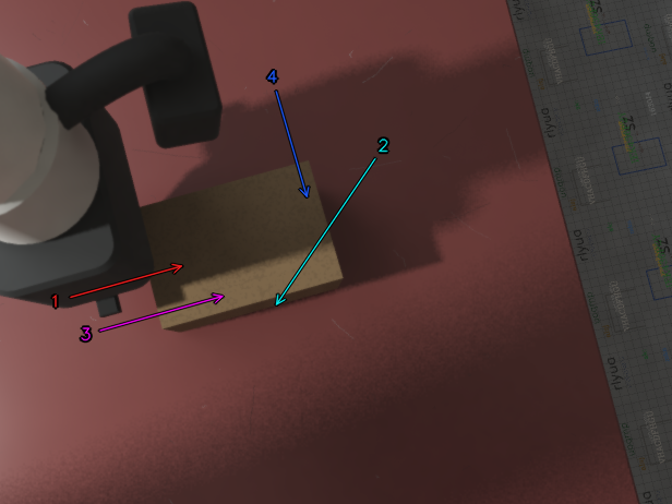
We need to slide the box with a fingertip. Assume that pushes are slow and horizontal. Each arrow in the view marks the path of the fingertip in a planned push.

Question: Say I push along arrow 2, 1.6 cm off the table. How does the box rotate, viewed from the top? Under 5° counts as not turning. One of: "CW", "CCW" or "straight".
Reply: CW
